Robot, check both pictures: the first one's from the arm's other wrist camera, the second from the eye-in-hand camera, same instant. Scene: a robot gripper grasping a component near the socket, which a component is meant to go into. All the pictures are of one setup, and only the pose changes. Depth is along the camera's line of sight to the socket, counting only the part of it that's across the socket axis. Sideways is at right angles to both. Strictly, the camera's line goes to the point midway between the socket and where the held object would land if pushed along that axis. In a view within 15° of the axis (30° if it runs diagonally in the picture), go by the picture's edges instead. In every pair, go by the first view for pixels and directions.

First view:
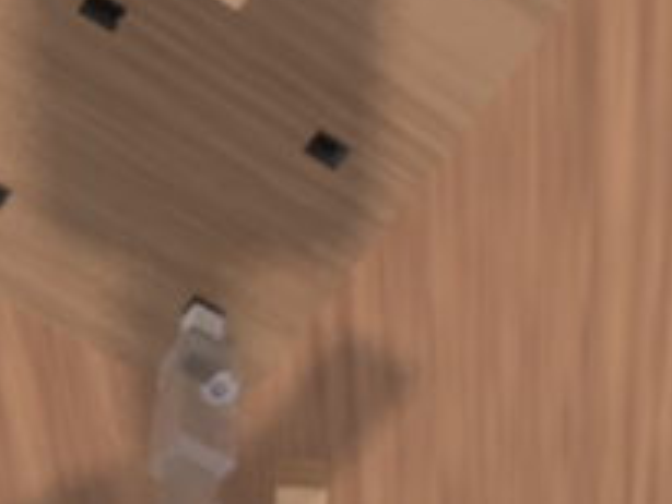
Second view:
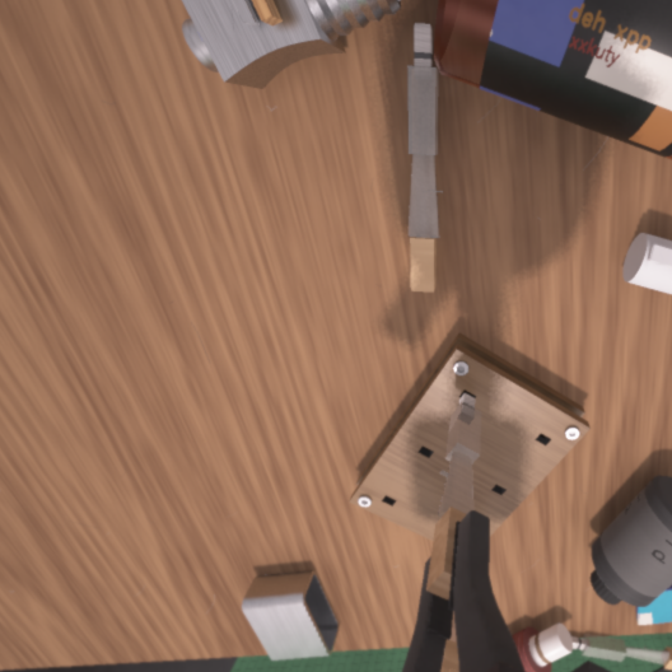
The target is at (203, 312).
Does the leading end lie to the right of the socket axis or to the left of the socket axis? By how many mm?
0.0 mm
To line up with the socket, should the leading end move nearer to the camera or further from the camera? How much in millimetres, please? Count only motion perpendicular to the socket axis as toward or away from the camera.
0.0 mm
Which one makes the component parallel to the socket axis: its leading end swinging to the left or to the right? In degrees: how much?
0.0°
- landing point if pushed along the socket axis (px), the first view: (203, 312)
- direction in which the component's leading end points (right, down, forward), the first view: [0.00, -0.44, 0.90]
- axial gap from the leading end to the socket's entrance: 1.2 mm

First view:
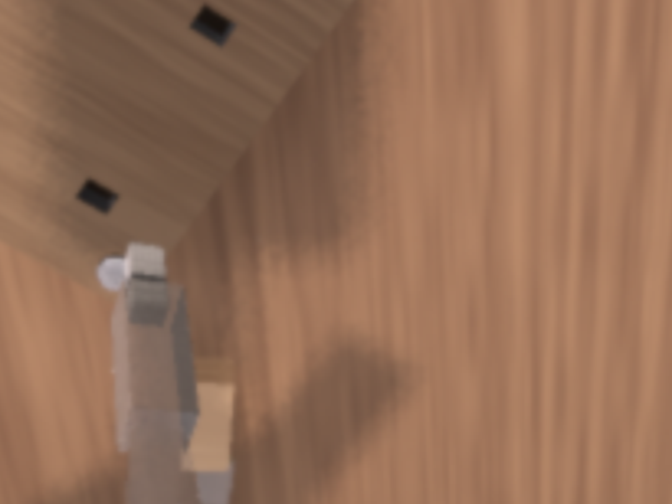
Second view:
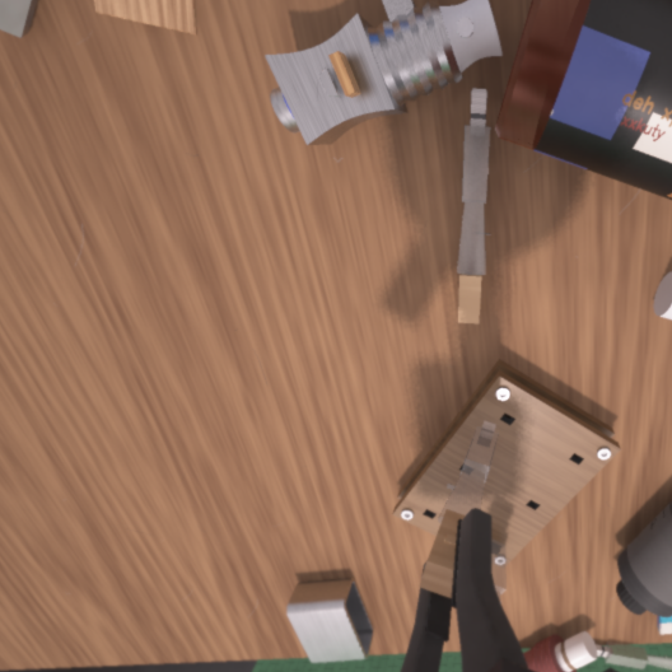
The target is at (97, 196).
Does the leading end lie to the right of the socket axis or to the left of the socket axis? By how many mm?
right, 8.4 mm
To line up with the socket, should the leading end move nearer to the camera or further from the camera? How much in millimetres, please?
nearer, 2.2 mm
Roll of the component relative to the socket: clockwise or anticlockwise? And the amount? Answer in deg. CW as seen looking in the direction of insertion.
anticlockwise, 18.2°
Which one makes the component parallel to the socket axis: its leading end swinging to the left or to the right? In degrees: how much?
right, 8.6°
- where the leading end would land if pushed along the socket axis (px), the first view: (148, 219)
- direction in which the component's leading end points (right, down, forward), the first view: [-0.13, -0.58, 0.81]
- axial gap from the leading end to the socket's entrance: 10.8 mm

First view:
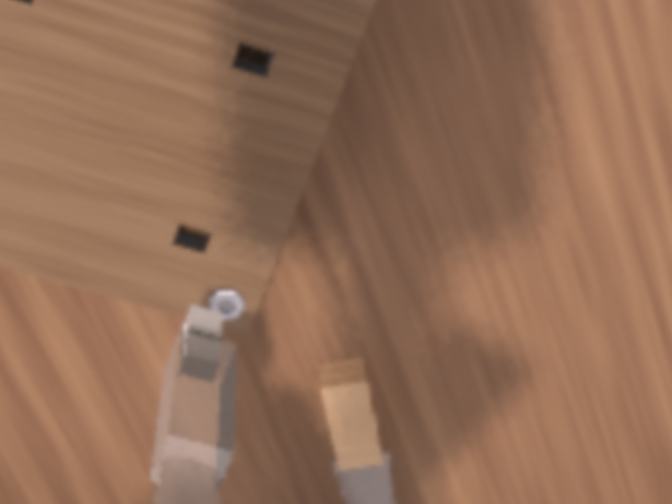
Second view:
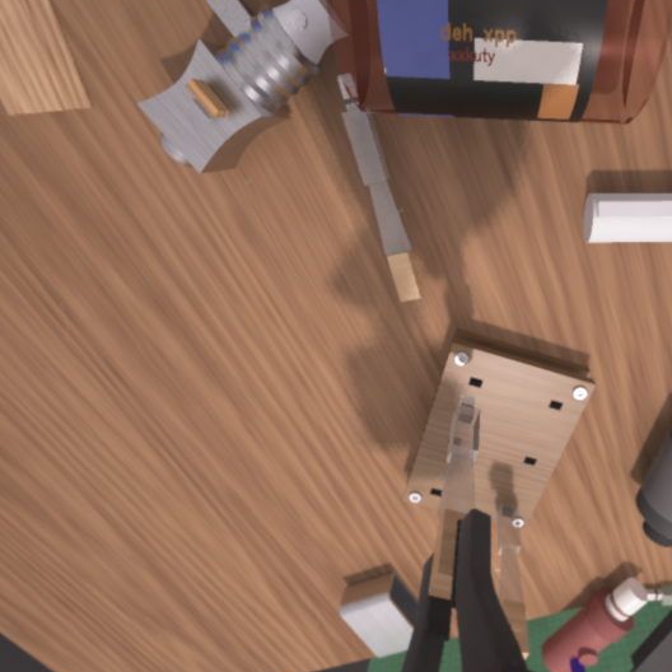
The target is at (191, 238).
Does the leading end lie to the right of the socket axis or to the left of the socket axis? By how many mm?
right, 3.0 mm
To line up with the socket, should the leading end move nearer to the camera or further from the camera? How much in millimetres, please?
nearer, 3.2 mm
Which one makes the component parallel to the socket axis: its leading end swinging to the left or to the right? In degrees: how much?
0.0°
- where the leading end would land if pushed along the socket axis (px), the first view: (208, 257)
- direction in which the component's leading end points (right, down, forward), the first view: [0.00, -0.44, 0.90]
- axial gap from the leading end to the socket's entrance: 18.9 mm

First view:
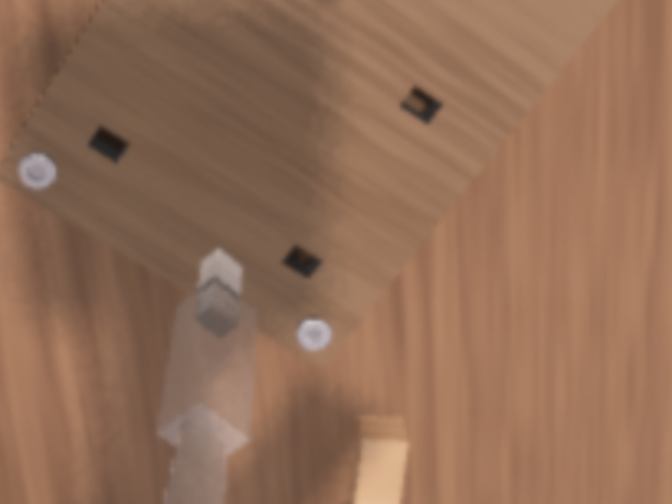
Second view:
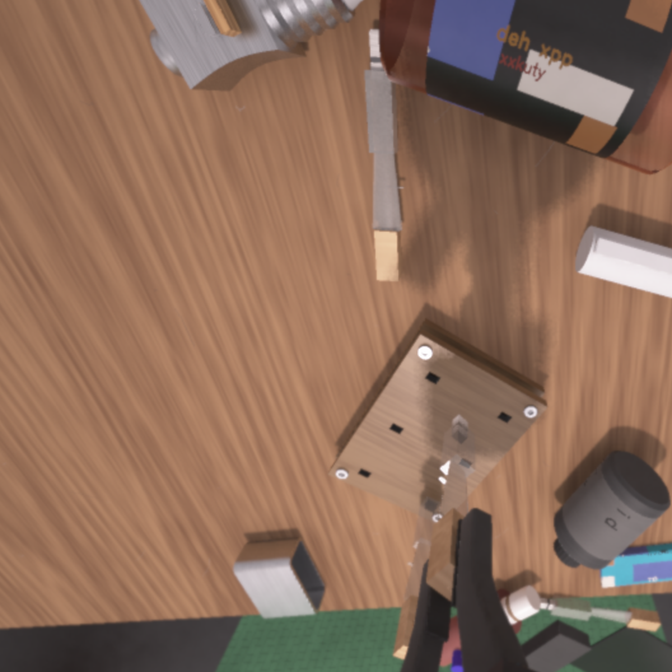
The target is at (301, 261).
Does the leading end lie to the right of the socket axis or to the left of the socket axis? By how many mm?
left, 12.6 mm
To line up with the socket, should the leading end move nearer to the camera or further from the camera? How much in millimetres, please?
further, 9.1 mm
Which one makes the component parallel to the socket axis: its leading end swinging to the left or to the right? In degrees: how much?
left, 2.5°
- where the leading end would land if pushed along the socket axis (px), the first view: (225, 213)
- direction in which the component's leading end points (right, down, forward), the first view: [0.04, -0.56, 0.83]
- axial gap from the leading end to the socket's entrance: 18.0 mm

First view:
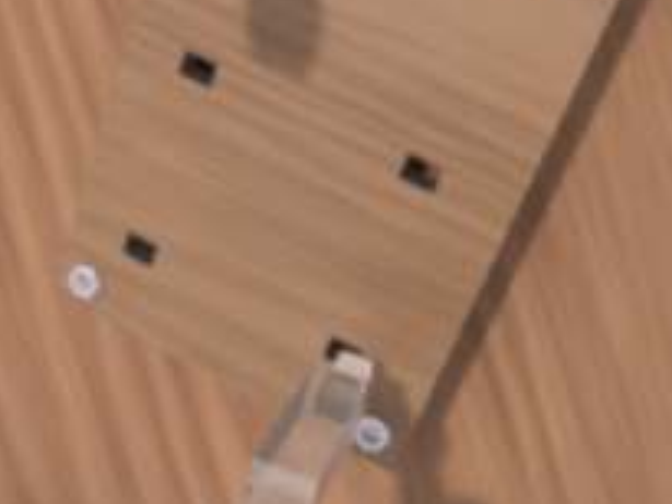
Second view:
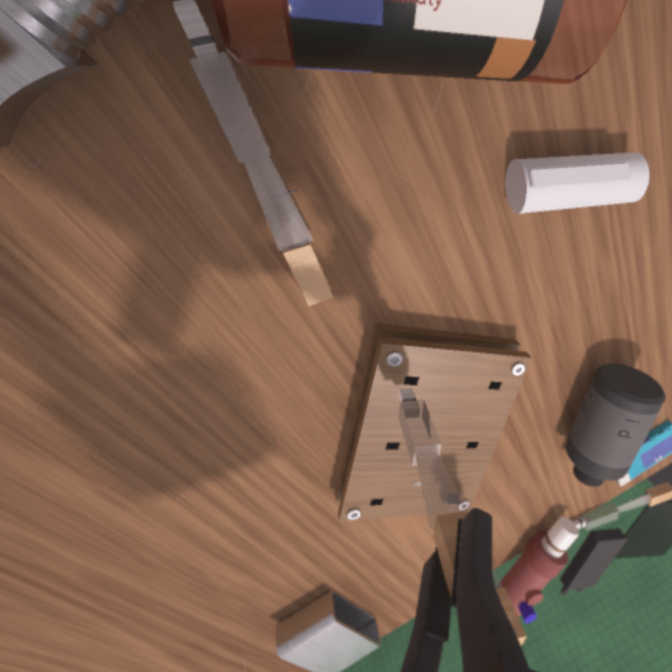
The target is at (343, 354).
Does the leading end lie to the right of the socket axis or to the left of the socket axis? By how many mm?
right, 2.5 mm
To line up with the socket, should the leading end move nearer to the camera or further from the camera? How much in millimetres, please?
further, 2.8 mm
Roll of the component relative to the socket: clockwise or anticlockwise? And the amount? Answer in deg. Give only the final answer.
anticlockwise, 8.2°
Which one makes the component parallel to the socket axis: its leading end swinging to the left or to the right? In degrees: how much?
right, 2.8°
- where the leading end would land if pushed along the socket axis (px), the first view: (365, 352)
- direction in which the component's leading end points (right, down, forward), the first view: [0.35, -0.33, 0.88]
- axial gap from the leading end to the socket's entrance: 4.5 mm

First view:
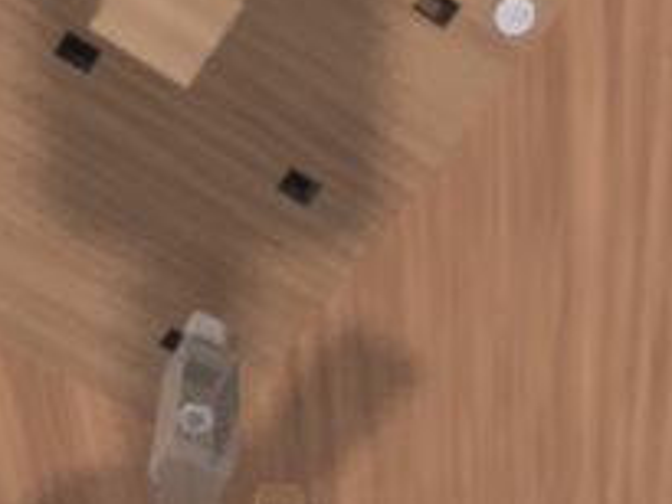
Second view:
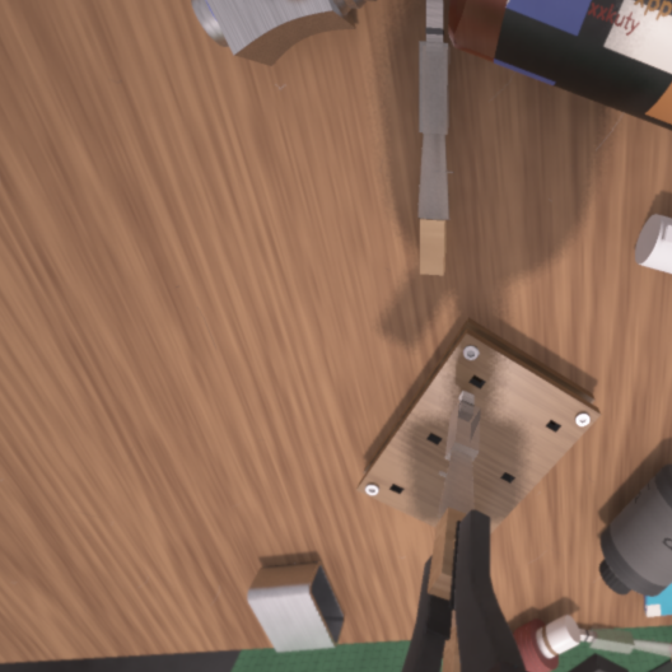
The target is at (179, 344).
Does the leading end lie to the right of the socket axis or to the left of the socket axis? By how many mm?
right, 3.7 mm
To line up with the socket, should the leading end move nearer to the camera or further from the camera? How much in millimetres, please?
further, 5.4 mm
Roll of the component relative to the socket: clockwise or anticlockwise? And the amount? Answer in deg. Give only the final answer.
anticlockwise, 6.2°
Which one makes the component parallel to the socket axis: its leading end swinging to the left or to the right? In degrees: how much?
left, 0.4°
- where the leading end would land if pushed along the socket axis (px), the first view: (205, 317)
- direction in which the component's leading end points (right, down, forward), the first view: [0.01, -0.42, 0.91]
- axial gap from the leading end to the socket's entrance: 1.9 mm
